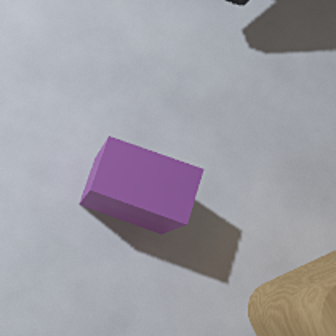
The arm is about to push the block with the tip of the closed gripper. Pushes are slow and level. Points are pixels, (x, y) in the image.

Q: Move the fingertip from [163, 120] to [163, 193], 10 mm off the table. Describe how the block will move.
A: It slides, and turns clockwise by about 25° (seen from above).
